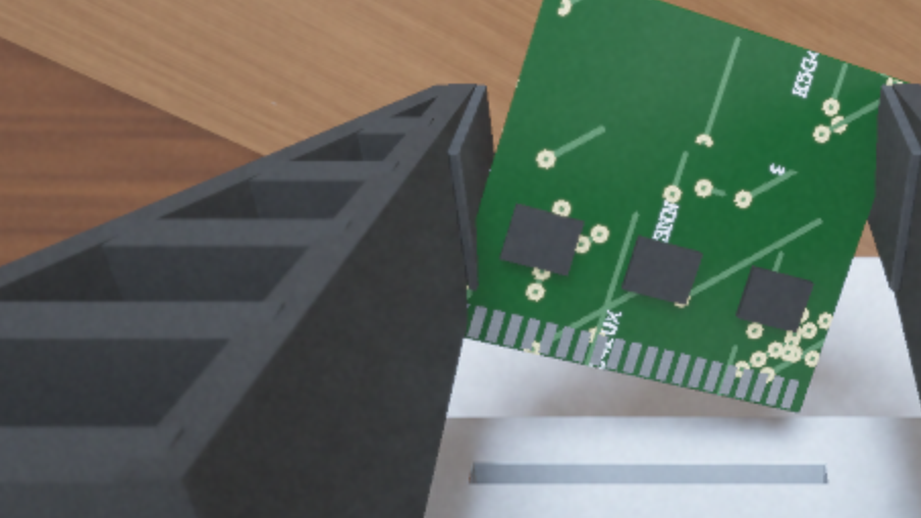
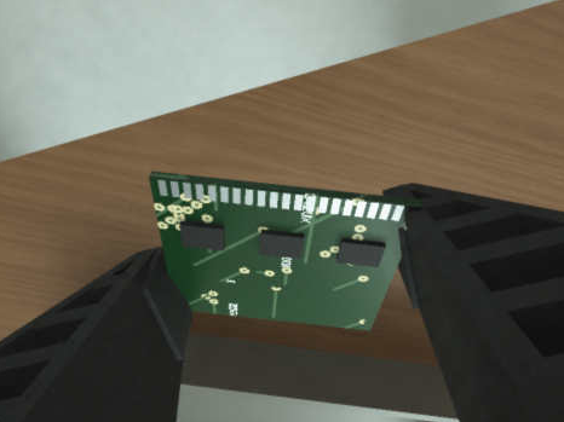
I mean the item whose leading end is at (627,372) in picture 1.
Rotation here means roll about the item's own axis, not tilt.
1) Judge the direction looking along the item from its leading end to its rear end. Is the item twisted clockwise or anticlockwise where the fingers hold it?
clockwise
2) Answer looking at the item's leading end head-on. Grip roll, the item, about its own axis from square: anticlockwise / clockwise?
clockwise
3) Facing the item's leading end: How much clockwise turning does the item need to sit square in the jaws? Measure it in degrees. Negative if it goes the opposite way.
-12
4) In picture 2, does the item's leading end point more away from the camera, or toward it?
toward
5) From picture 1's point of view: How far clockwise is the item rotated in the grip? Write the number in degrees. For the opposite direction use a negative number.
-12
